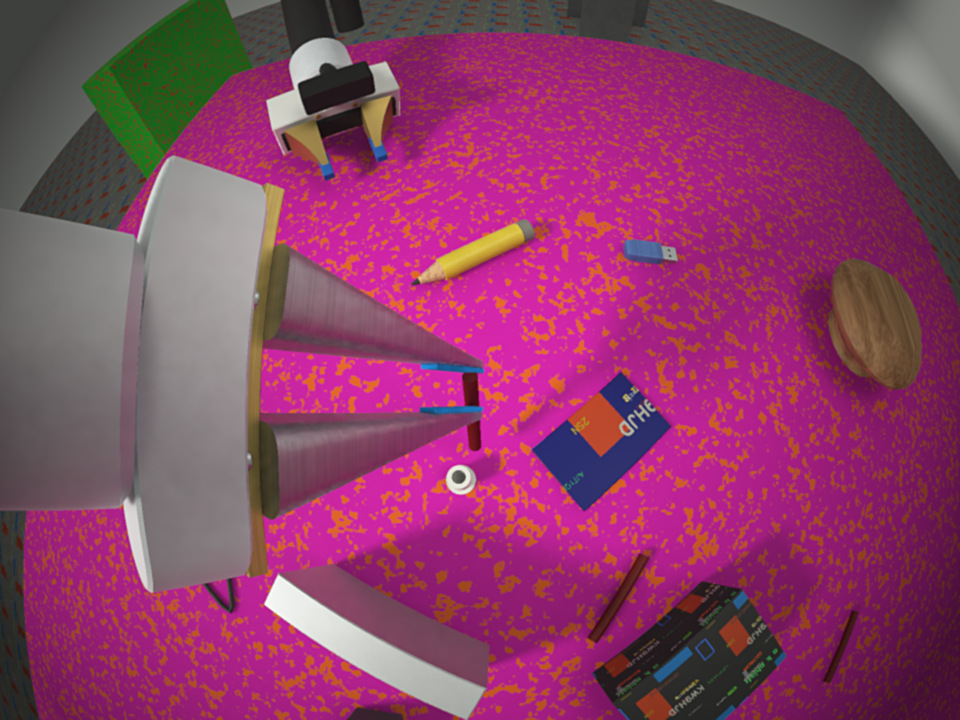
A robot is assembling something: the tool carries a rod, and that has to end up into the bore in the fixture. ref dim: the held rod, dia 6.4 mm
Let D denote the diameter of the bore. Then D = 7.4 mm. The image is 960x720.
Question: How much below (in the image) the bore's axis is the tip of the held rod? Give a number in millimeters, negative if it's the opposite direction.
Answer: -15.4
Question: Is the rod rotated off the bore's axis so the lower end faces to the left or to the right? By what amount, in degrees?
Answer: 0°
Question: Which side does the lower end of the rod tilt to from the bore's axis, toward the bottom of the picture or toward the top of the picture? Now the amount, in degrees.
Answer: 20° down
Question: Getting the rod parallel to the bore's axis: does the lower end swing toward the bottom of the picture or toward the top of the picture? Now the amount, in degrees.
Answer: 20° up
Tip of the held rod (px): [475, 445]
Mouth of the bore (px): [458, 477]
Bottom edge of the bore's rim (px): [458, 484]
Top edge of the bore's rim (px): [458, 469]
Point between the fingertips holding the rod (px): [476, 389]
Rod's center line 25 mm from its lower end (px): [473, 417]
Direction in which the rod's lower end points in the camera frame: [0.03, 0.68, 0.73]
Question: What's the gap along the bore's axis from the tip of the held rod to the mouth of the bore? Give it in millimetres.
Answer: Unclear from nearly end-on: about 2 to 23 mm. A side view would help.
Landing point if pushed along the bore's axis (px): [475, 447]
